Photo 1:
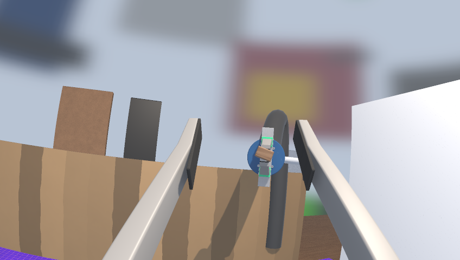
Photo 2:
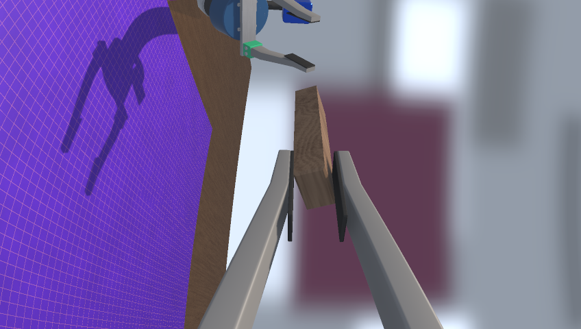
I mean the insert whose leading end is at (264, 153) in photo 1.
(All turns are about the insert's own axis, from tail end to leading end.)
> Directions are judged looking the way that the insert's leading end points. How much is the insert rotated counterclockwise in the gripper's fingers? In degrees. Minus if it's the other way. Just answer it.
17.7
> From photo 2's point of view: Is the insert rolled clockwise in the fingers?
no
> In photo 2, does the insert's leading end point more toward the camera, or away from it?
away
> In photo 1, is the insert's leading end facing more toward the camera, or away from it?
toward
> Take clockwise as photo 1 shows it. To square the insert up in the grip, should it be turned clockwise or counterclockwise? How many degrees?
counterclockwise, 17.7 degrees
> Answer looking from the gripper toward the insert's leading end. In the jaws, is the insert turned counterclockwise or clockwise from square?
counterclockwise
